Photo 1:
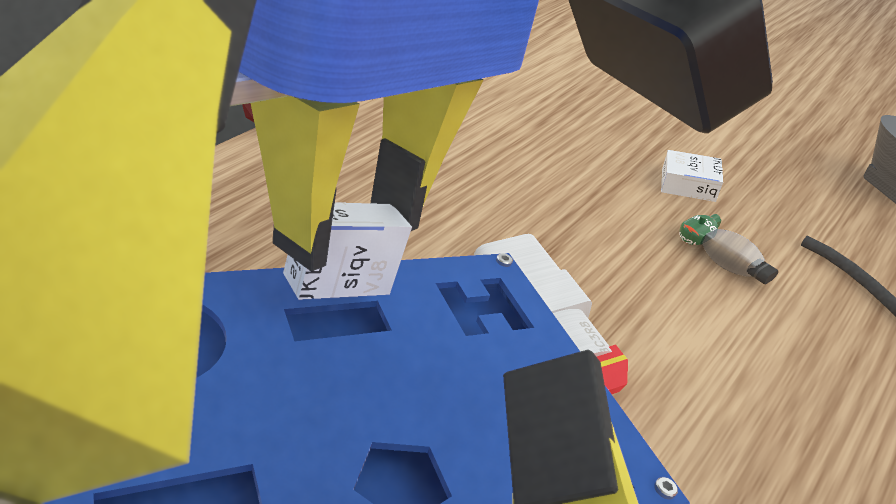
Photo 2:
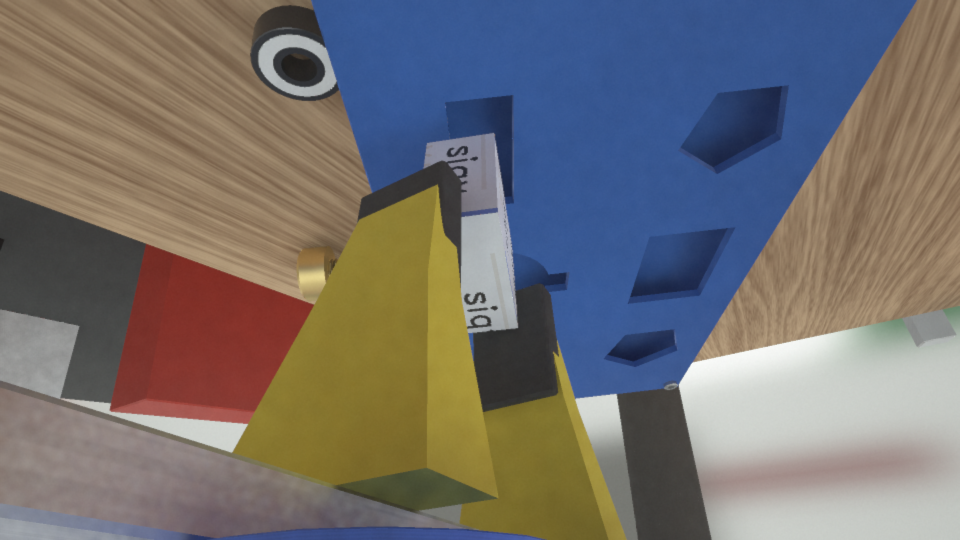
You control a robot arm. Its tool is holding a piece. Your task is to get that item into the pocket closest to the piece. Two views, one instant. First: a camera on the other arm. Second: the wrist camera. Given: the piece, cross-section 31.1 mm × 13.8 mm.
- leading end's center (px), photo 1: [337, 283]
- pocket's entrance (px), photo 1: [338, 319]
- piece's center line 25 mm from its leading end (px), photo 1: [357, 215]
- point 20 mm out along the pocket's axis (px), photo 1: [347, 271]
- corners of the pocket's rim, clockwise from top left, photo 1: [283, 309], [377, 300], [391, 330], [294, 341]
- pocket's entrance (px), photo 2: [483, 158]
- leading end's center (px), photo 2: [473, 199]
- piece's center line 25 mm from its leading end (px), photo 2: [472, 279]
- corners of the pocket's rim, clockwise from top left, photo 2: [445, 102], [513, 94], [514, 203], [458, 209]
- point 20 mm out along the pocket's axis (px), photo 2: [492, 218]
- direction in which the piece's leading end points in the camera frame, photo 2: [0.00, -0.71, 0.70]
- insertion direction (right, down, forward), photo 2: [-0.10, -0.78, 0.62]
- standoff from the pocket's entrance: 12.3 mm
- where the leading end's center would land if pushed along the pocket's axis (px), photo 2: [468, 163]
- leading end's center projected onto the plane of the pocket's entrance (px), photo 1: [331, 312]

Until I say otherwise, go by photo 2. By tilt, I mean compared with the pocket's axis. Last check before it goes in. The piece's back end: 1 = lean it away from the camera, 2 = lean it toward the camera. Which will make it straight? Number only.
1

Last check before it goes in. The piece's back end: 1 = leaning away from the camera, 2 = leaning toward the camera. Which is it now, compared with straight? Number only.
2

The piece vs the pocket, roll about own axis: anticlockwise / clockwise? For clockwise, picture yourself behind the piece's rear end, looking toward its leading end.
anticlockwise

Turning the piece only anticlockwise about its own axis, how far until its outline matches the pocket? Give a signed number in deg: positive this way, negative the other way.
-6

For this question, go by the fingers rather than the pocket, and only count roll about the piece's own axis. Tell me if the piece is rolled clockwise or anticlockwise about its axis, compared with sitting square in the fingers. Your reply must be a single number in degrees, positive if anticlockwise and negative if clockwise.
-20

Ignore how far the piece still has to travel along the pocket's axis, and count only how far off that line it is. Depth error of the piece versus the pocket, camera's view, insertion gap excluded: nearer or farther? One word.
farther

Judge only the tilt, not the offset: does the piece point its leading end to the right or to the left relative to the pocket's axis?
right

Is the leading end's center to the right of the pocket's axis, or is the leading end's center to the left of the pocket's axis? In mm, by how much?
left, 3.6 mm

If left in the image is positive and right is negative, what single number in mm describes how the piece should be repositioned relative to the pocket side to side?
-3.6 mm

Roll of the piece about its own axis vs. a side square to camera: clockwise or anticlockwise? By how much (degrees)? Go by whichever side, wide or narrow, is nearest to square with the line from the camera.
anticlockwise, 10 degrees

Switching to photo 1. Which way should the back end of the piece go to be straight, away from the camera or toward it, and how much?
Toward the camera, 7 degrees.

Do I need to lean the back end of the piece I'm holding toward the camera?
Yes.

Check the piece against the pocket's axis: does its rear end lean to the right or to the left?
right
